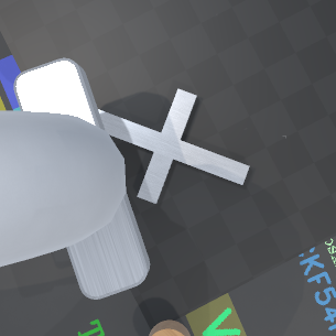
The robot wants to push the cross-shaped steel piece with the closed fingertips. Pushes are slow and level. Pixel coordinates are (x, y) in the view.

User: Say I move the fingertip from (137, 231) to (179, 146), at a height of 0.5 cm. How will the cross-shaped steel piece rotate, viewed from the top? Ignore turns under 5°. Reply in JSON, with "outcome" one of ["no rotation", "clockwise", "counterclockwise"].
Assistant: {"outcome": "counterclockwise"}
